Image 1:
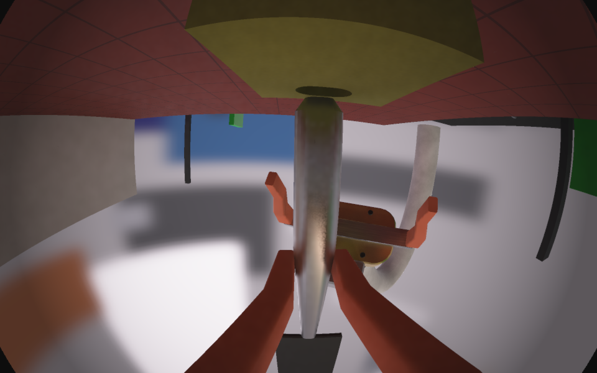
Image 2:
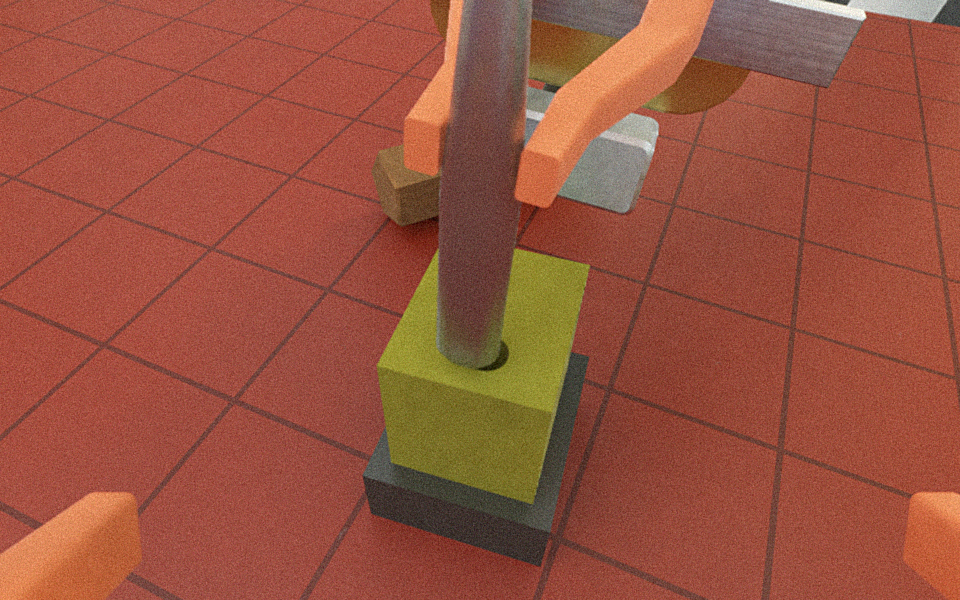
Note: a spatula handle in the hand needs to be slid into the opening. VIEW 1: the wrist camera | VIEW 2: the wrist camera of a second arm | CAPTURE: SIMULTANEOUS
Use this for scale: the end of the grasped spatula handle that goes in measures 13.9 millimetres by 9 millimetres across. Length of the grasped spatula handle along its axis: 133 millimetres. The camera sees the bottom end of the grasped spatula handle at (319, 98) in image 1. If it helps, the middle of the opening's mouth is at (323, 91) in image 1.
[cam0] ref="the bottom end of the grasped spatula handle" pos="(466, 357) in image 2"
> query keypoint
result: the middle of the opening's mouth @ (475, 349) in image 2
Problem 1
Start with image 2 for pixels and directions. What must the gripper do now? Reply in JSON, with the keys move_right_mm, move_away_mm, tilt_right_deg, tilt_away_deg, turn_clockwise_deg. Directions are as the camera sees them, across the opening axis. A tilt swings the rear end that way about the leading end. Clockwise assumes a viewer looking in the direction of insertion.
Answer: {"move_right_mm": 1.9, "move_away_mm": 3.2, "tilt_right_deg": -2, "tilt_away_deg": 1, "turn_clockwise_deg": -2}
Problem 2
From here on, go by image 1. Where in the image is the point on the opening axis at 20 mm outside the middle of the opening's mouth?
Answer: (319, 164)
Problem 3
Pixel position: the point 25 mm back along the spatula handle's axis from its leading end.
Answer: (317, 184)
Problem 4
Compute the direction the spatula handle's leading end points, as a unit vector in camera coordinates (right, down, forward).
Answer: [0.02, -0.98, -0.21]
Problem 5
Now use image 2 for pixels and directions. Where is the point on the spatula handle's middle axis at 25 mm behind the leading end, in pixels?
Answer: (473, 278)
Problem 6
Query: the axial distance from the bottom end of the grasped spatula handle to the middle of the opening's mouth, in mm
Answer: 1.3
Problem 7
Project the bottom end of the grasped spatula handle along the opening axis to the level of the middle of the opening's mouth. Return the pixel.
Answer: (466, 360)
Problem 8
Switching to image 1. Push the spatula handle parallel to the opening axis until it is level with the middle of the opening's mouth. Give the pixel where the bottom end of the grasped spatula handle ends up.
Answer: (319, 94)
